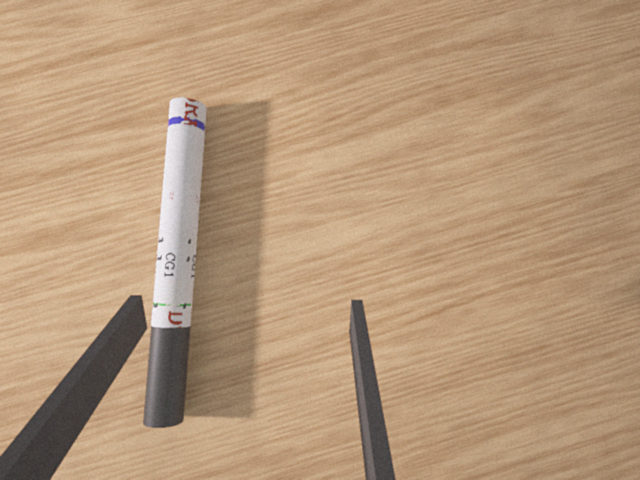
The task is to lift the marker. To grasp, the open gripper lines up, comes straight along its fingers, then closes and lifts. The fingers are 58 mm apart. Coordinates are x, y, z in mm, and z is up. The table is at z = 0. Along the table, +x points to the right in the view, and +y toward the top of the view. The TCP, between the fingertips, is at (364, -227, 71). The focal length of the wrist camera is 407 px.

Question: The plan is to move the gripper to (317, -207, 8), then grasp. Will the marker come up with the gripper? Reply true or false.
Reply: true

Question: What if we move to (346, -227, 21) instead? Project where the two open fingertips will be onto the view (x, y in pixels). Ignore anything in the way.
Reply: (152, 302) and (295, 305)

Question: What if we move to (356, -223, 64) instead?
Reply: (131, 296) and (322, 300)
